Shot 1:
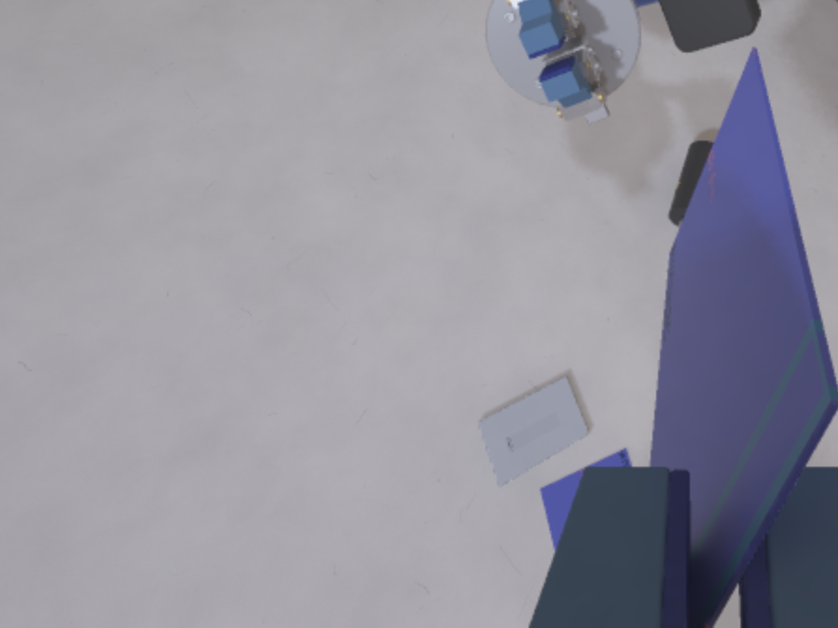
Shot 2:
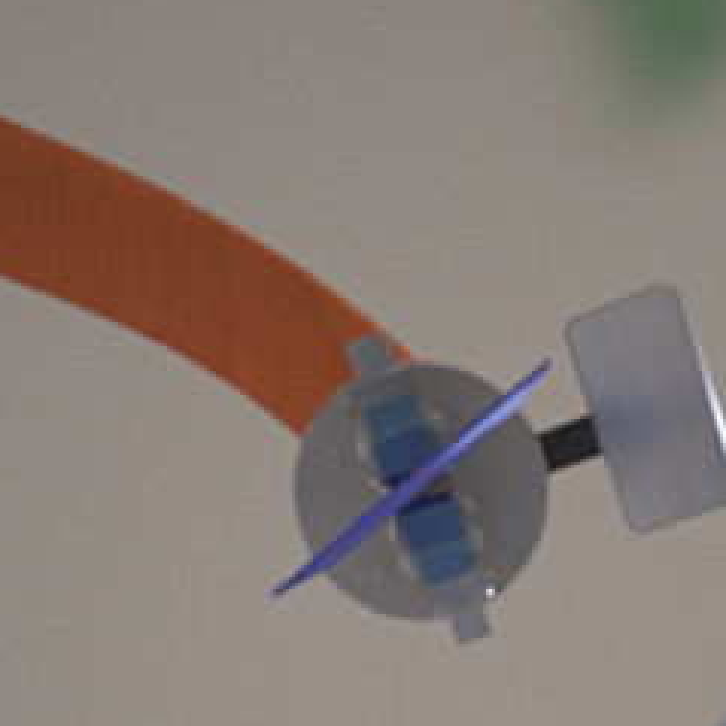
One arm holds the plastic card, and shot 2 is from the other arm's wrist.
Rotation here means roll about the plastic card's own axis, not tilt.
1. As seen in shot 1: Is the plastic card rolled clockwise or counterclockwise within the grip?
Clockwise

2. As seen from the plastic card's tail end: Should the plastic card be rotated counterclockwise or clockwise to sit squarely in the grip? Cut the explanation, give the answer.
Counterclockwise

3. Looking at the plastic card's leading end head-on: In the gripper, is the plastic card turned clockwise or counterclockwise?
Counterclockwise

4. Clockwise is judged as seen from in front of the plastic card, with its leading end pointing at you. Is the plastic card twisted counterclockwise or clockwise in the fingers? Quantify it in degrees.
20 deg counterclockwise

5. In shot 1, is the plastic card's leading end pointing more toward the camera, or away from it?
Away

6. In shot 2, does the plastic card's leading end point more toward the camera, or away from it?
Toward
